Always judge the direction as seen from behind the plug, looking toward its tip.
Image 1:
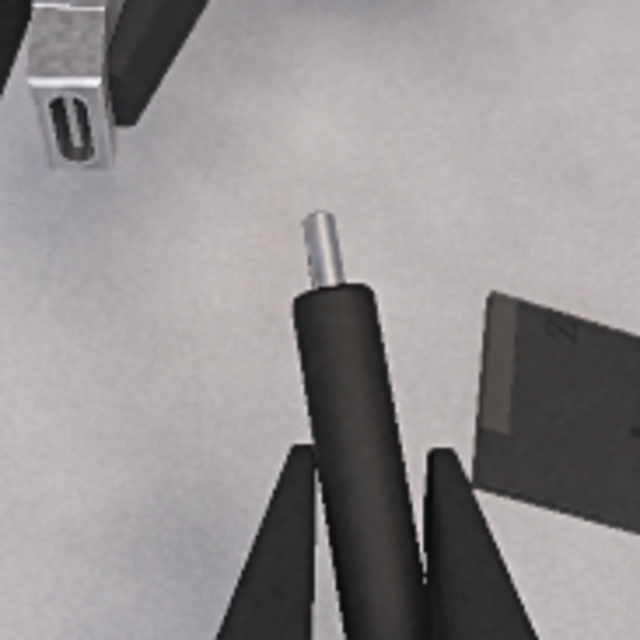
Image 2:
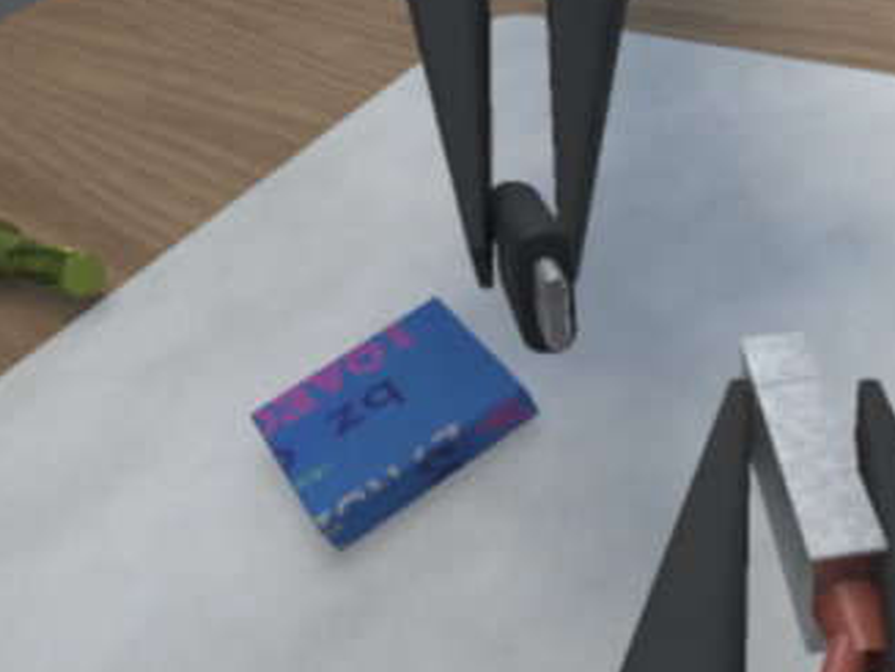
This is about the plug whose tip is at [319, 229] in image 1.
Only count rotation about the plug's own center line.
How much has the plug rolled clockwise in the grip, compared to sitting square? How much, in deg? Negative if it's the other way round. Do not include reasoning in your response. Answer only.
-1
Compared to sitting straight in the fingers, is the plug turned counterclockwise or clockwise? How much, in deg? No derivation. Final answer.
counterclockwise, 1 degree
